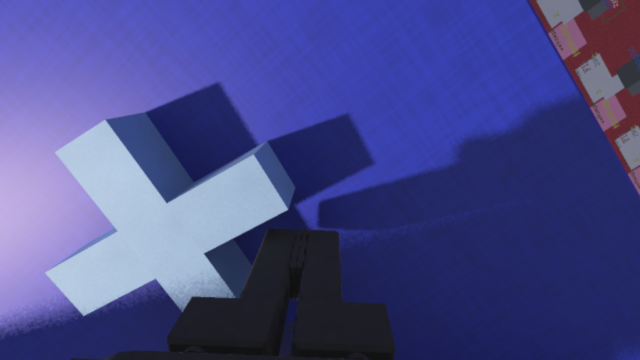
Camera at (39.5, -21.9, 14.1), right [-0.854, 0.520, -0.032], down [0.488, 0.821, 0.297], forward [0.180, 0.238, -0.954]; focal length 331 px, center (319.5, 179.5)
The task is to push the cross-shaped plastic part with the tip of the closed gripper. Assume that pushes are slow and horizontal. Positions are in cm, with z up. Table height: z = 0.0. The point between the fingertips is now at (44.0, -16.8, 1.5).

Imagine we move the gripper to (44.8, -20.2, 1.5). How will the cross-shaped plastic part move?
It slides, and turns counterclockwise by about 25° (seen from above).

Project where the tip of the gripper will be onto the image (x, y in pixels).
(240, 185)
